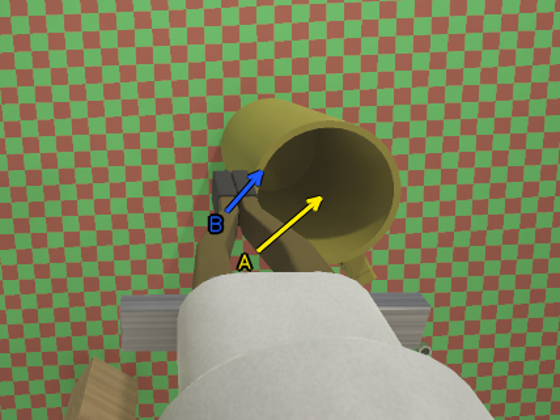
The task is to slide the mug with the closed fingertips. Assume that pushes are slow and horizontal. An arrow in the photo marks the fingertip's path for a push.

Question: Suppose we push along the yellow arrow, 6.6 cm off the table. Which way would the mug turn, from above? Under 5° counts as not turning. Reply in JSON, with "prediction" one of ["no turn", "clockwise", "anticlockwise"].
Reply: {"prediction": "anticlockwise"}
